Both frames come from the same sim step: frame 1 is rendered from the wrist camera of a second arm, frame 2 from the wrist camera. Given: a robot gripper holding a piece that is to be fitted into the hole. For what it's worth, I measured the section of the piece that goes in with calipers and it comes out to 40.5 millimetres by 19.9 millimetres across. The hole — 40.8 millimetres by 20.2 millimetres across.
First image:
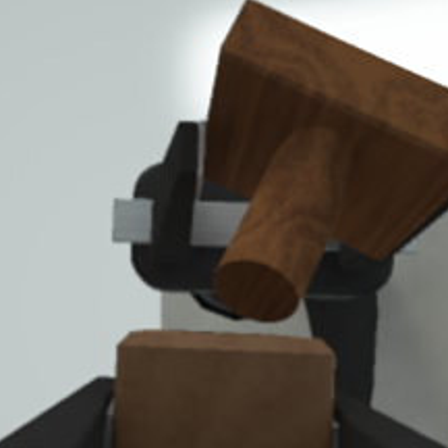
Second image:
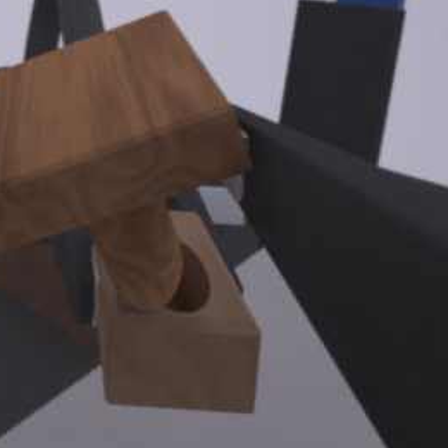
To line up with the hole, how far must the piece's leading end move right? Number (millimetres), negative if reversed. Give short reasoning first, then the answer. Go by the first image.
Leading end at (253, 294), hole at (214, 332)
Gap along the axis ≈ 8.9 mm
Pushed straight in, it lands at (252, 334)
Its miss has a component of 37.9 px right
Scale that way ≈ 4.57 px/mm
Offset = 37.9 / 4.57 = 8.3 mm
Answer: -8.3
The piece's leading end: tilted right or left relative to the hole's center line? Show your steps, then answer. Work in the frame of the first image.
Leading end at (253, 294)
30 mm back along its center line: (306, 185)
If it were straight, that would be at (258, 161)
The difference has a component of 50.2 px right
At about 4.37 px/mm, that's 50.2 / 4.37 = 11.5 mm
Its tail end leans asin(11.5 / 30) = 23° that way, so its leading end points left
Answer: Left
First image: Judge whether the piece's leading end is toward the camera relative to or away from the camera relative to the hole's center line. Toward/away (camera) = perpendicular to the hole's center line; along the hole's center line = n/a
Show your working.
The first image: leading end at (253, 294), hole at (214, 332)
The second image: leading end at (141, 246), hole at (168, 267)
Let g be the gap along the axis, d the offset away from the first image's camera, and s the offset to the right in the first image
s ≈ 8.3 mm
In the first image it looks 8.9 mm out along the axis: 1.0 g + 0.01 d = 8.9
In the second image it looks 3.8 mm out along the axis: 0.88 g - 0.47 d - 0.07 s = 3.8
Solving: g = 8.8 mm, d = 7.2 mm
Answer: Away
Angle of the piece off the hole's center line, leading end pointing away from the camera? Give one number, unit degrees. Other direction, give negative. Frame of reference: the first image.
-16
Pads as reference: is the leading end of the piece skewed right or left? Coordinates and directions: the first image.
Left
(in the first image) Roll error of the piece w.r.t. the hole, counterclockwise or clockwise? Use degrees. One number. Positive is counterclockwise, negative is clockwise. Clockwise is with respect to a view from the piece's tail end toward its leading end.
0
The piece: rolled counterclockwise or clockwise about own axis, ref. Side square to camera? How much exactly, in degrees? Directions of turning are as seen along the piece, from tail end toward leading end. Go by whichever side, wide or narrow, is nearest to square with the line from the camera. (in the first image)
Counterclockwise, 2 degrees
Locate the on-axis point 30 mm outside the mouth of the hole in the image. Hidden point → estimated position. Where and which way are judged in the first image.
(219, 193)
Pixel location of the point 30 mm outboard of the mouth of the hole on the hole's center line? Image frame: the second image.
(176, 160)
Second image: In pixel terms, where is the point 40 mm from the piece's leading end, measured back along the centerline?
(87, 119)
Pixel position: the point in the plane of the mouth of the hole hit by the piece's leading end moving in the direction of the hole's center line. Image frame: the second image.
(138, 278)
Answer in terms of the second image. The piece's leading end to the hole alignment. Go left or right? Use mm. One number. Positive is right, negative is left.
7.4
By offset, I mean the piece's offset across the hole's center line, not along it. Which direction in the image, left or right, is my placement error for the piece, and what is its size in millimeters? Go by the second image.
Left, 7.4 mm
